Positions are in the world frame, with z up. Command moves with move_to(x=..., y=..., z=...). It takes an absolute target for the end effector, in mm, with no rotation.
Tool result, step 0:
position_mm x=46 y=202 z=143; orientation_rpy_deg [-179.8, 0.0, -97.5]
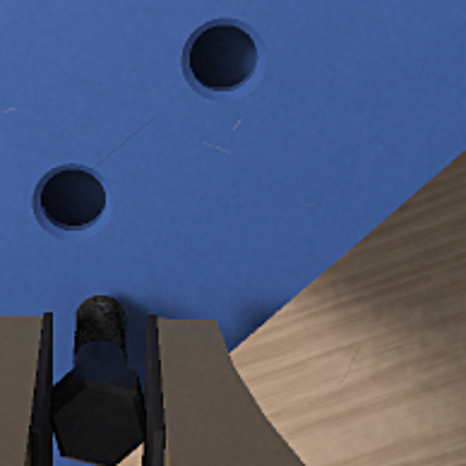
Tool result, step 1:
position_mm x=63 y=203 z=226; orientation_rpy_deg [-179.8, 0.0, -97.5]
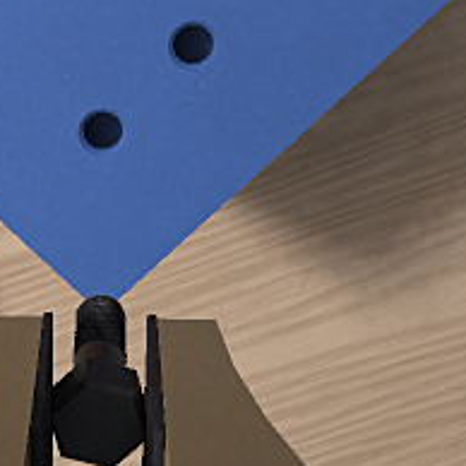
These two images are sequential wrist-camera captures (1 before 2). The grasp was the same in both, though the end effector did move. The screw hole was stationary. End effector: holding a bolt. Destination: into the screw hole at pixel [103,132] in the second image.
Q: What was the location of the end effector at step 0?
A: x=46 y=202 z=143
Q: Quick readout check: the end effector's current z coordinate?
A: 226 mm
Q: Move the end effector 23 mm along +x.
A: move_to(x=86, y=203, z=226)
